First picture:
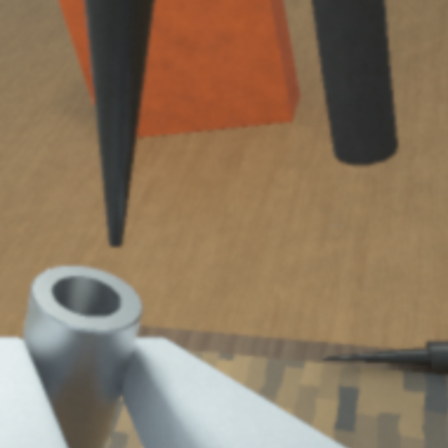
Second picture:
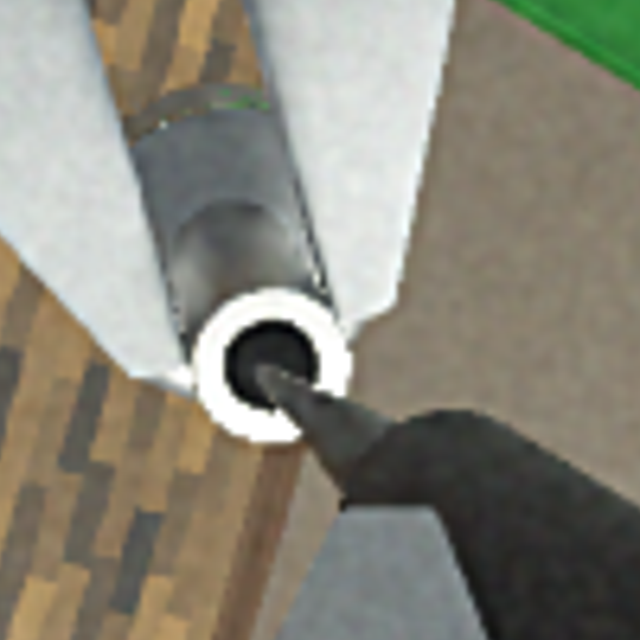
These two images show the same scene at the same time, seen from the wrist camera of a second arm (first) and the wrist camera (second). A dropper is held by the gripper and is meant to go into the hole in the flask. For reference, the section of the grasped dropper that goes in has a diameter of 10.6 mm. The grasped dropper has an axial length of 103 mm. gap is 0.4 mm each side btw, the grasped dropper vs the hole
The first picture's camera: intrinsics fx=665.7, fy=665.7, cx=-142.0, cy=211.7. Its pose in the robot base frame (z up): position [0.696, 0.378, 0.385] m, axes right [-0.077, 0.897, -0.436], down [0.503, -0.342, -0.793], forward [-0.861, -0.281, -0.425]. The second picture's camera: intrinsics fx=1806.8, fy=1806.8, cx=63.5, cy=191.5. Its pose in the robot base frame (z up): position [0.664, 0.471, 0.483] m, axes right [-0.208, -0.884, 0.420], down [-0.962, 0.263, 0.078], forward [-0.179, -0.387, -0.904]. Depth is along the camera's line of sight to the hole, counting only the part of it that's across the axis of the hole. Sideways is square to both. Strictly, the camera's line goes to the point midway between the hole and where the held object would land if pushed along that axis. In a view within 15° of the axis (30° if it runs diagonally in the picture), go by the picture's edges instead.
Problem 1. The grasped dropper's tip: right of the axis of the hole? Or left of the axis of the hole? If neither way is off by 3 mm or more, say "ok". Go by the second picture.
ok
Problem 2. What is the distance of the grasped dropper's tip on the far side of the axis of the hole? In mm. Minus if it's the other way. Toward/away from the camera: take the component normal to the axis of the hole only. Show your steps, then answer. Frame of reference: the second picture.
The second picture: tip at (263, 372), hole at (271, 366)
The first picture: tip at (115, 243), hole at (86, 295)
Let g be the gap along the axis, d the offset away from the second picture's camera, and s the offset to the right in the second picture
s ≈ -1.1 mm
In the second picture it looks 0.3 mm out along the axis: 0.3 g + 0.96 d + 0.01 s = 0.3
In the first picture it looks 8.8 mm out along the axis: 0.82 g + 0.51 d - 0.26 s = 8.8
Solving: g = 12.6 mm, d = -3.6 mm
So: -3.6
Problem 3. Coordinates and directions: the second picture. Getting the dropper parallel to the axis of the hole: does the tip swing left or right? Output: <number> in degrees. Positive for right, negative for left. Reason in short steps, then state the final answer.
Tip at (263, 372)
50 mm back along its center line: (435, 510)
If it were straight, that would be at (326, 551)
The difference has a component of 116.5 px right
At about 12.74 px/mm, that's 116.5 / 12.74 = 9.1 mm
Its rear end leans asin(9.1 / 50) = 10° that way, so its tip points left
So: 10
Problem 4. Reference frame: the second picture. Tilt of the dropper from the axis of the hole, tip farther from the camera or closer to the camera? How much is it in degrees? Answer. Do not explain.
0°
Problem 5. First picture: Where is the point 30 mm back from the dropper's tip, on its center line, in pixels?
(118, 56)
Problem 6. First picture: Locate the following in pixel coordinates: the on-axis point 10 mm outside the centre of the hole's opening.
(96, 246)
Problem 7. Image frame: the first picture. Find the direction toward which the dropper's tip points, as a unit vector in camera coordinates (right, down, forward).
[0.18, 0.84, 0.51]
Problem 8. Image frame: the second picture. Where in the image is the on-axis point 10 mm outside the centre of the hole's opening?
(281, 392)
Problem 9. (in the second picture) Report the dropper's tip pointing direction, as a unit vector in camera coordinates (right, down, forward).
[-0.16, -0.12, 0.98]
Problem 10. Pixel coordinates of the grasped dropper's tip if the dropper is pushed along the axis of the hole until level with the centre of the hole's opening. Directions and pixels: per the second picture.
(251, 340)
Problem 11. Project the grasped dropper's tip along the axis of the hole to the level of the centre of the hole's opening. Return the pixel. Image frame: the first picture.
(100, 309)
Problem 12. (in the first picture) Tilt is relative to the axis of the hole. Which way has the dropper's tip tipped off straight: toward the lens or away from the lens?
Away from the lens, by 5°.
